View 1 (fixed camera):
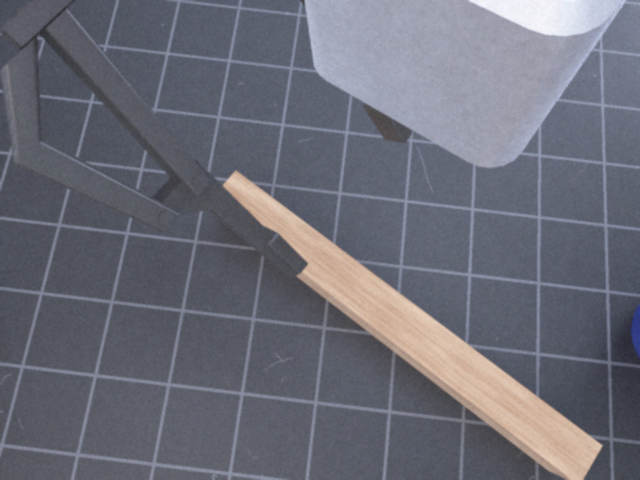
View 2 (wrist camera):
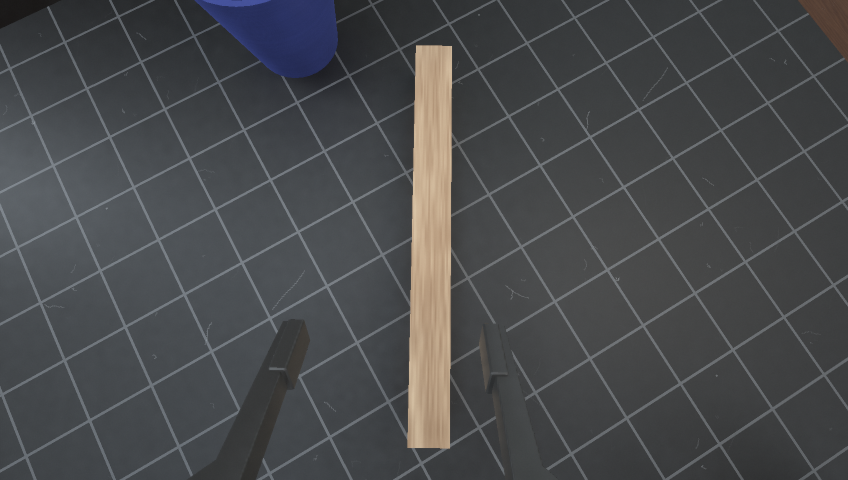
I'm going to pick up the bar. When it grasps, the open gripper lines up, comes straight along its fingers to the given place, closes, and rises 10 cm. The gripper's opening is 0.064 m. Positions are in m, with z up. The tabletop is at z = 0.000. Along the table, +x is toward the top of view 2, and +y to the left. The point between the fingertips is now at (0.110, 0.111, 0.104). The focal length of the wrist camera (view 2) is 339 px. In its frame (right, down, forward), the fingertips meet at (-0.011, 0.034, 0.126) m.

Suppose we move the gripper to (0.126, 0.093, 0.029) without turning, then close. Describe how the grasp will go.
It's held firmly, and lifts cleanly.

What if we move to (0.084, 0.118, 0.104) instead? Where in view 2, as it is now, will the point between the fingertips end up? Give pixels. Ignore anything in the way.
(372, 406)

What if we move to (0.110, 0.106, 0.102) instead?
(407, 330)

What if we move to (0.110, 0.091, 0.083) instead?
(444, 325)

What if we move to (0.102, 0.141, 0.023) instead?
(354, 327)
